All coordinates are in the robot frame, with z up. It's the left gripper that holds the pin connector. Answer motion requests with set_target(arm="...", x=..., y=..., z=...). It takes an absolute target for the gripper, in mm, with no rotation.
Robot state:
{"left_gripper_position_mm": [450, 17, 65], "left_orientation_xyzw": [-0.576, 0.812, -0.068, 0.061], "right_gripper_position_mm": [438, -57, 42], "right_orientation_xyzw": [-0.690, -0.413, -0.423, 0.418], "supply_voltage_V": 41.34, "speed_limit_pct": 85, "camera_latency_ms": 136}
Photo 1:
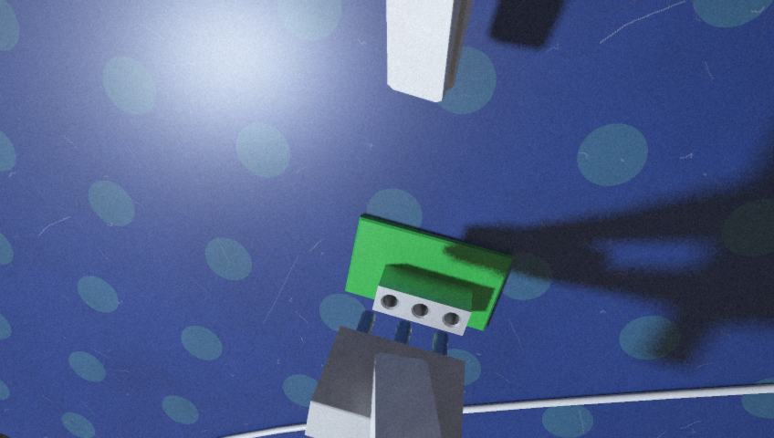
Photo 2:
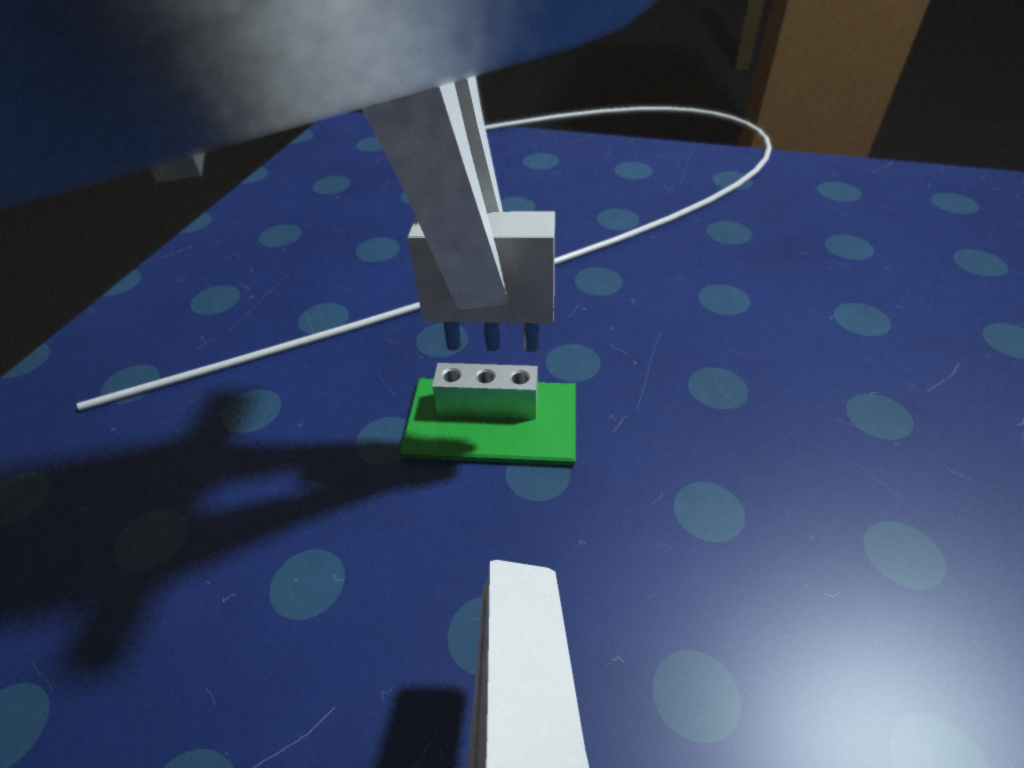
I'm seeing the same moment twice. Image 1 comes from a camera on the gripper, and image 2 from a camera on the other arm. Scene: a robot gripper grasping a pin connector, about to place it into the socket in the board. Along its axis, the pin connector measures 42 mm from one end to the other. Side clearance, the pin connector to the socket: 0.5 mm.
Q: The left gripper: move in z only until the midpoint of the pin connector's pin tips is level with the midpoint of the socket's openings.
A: set_target(arm="left", x=450, y=17, z=40)
